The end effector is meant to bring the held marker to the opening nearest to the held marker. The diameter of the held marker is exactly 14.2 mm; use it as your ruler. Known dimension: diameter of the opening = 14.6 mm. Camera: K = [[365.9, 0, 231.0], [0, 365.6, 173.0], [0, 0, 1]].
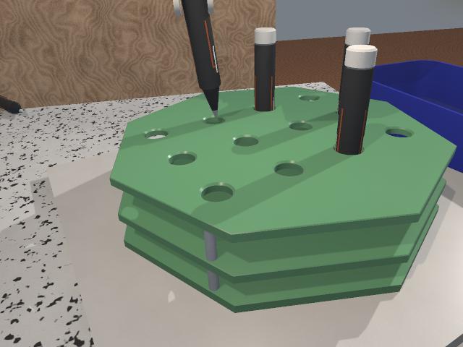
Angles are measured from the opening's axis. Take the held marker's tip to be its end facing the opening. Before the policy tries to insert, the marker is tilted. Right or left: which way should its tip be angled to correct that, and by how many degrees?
Left, 6 degrees

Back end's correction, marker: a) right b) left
a

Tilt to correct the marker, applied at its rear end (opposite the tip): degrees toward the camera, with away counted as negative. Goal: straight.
-7°

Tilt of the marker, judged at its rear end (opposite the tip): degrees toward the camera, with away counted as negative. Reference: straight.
7°

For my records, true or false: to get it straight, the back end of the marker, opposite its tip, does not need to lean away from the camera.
False

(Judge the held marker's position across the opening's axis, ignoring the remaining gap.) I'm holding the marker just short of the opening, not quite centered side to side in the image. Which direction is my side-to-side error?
Rightward.

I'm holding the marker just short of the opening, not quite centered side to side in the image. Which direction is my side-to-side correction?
Leftward.
